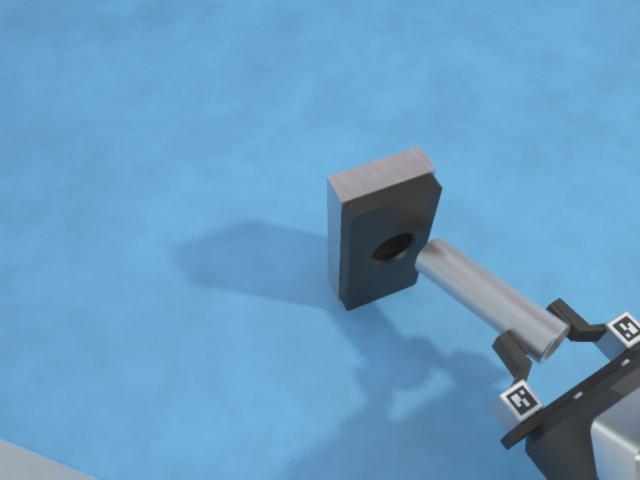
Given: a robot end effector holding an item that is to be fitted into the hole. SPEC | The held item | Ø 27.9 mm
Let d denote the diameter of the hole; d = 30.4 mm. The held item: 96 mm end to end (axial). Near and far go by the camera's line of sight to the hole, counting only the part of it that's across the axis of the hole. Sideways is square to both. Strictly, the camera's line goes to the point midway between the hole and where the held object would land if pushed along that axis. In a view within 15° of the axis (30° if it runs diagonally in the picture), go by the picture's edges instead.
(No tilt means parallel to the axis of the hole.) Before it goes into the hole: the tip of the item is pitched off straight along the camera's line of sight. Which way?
Away from the lens
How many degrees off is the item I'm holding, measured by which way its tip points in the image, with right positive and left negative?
-19.6°
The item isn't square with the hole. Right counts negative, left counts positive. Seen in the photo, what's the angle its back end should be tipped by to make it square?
19.6°
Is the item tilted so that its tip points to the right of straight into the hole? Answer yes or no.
no
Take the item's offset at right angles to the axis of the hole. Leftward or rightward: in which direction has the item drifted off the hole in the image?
Rightward
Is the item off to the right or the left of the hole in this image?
The right
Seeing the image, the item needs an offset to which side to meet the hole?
The left
